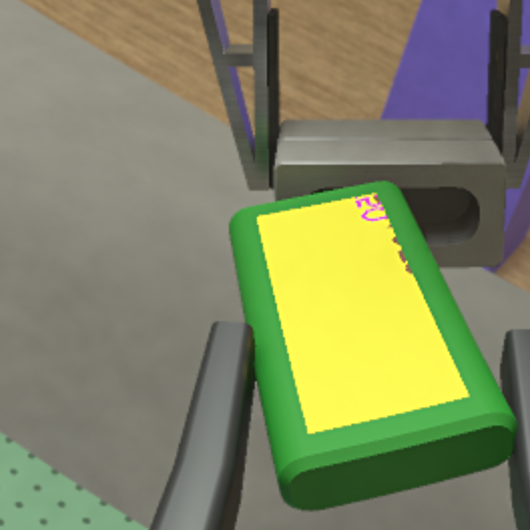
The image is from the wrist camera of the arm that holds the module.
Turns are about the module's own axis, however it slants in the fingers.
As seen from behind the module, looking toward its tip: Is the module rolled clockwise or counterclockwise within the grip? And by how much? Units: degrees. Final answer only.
counterclockwise, 7 degrees

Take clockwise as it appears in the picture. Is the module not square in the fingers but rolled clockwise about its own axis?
no

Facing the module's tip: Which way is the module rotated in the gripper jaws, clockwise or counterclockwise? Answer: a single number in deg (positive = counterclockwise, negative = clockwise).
-7

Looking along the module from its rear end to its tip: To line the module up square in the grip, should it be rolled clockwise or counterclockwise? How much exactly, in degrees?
clockwise, 7 degrees
